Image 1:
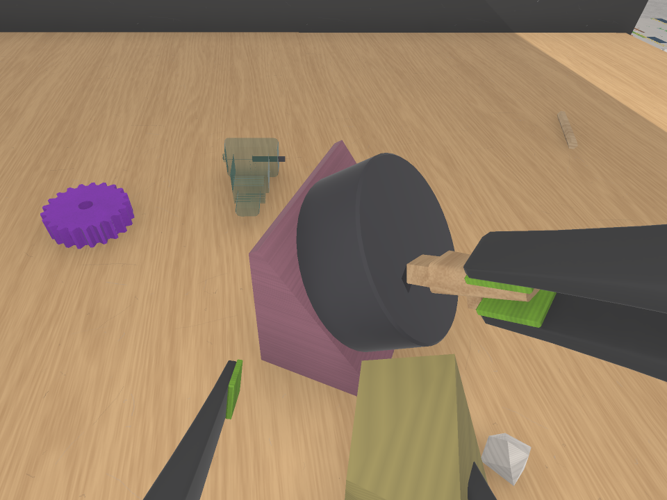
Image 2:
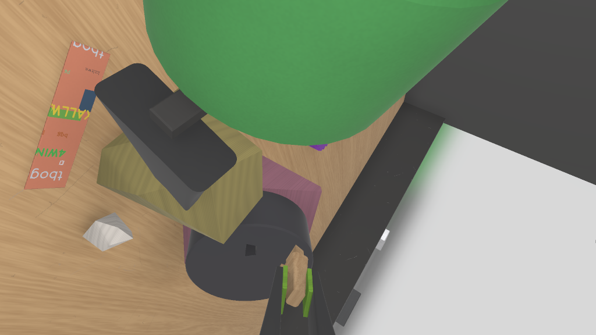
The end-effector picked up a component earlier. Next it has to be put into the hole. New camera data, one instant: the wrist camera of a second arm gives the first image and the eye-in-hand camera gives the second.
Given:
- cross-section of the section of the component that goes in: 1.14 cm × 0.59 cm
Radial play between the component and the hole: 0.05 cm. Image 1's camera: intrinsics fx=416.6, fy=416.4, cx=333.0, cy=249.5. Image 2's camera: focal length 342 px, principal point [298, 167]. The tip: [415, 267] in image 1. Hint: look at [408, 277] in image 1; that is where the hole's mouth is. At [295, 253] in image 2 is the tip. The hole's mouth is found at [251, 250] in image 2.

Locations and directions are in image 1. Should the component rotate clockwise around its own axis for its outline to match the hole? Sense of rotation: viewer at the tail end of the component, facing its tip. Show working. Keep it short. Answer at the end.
Across its tip, its midline runs from [414, 259] to [416, 275]
Matched to the hole, that would run from [412, 261] to [418, 274]
So it's rolled about 21° clockwise
Answer: No
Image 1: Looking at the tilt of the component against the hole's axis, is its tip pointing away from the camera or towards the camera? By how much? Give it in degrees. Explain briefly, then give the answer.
Tip at [415, 267]
10 mm back along its center line: [443, 271]
If it were straight, that would be at [444, 261]
The difference has a component of 2.0 px towards the camera
At about 1.34 px/mm, that's 2.0 / 1.34 = 1.5 mm
Its tail end leans asin(1.5 / 10) = 9° that way, so its tip points away from the camera
Answer: 9° away
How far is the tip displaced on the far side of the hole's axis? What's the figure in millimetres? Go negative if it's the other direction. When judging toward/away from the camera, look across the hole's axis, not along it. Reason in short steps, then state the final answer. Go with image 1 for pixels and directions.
Image 1: tip at [415, 267], hole at [408, 277]
Image 2: tip at [295, 253], hole at [251, 250]
Let g be the gap along the axis, d the offset away from image 1's camera, and s the offset downward in image 1
s ≈ -2.7 mm
In image 1 it looks 2.8 mm out along the axis: 0.88 g + 0.47 d = 2.8
In image 2 it looks 25.1 mm across the axis (right is positive): -0.67 d - 0.74 s = 25.1
Solving: g = 21.6 mm, d = -34.5 mm
Answer: -34.5
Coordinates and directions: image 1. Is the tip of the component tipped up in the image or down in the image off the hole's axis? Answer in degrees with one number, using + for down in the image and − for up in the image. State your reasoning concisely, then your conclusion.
Tip at [415, 267]
10 mm back along its center line: [443, 271]
If it were straight, that would be at [444, 261]
The difference has a component of 9.9 px down in the image
At about 3.33 px/mm, that's 9.9 / 3.33 = 3.0 mm
Its tail end leans asin(3.0 / 10) = 17° that way, so its tip points up in the image
Answer: -17
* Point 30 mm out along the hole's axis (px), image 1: [479, 262]
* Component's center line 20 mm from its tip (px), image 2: [295, 276]
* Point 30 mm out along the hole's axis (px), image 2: [251, 292]
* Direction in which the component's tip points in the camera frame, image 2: [-0.01, -0.34, 0.94]
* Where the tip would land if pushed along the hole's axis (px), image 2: [292, 225]
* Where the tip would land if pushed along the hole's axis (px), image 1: [361, 279]
